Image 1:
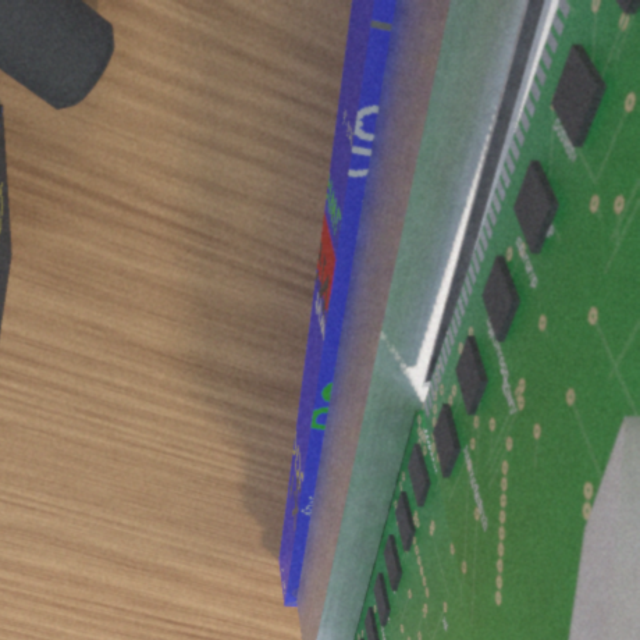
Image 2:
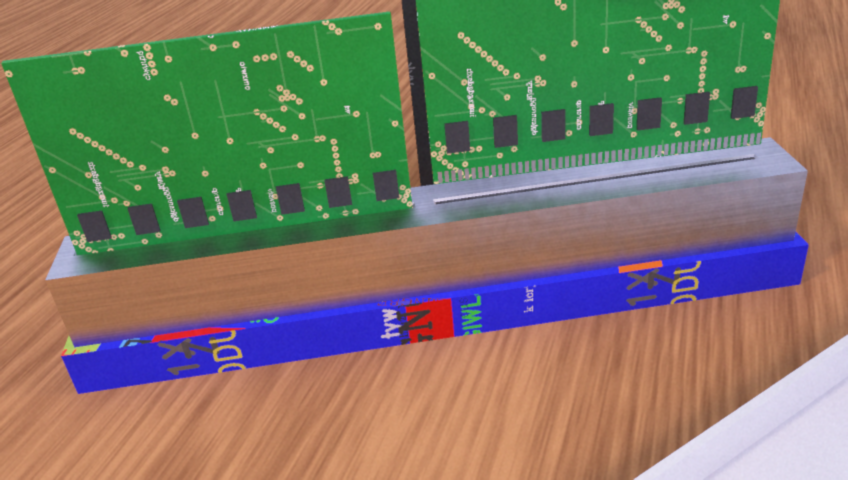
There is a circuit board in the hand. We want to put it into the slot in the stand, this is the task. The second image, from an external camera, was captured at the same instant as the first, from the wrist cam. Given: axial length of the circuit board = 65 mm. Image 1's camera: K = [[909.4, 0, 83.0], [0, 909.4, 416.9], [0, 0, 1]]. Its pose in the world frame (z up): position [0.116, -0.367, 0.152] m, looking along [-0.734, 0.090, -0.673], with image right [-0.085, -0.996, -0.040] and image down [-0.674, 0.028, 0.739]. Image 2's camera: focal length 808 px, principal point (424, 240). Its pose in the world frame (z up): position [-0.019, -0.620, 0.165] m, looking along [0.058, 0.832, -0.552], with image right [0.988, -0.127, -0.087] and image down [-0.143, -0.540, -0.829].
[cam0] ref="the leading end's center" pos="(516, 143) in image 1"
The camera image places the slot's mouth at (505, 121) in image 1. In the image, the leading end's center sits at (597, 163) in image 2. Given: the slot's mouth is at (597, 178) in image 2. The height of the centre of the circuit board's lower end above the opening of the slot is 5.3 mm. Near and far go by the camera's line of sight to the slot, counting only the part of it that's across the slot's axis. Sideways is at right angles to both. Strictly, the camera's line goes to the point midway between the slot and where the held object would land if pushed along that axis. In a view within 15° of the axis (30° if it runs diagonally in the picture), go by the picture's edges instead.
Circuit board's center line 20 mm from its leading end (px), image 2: (598, 100)
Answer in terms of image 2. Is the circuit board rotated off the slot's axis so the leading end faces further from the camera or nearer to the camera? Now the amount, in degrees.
2.4° nearer
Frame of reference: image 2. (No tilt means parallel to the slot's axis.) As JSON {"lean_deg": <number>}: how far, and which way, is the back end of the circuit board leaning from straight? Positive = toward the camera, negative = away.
{"lean_deg": -2.4}
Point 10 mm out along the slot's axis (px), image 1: (526, 163)
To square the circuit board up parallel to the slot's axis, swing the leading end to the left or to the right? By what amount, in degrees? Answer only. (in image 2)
0.8° left
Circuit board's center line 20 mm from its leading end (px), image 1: (557, 238)
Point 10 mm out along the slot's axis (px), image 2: (598, 149)
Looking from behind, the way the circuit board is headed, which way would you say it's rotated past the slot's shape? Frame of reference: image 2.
Clockwise.
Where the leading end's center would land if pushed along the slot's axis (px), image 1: (505, 122)
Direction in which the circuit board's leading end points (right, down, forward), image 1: [0.08, -0.74, 0.67]
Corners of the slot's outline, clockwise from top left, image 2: (442, 199), (746, 156), (749, 158), (443, 202)
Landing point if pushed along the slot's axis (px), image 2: (597, 178)
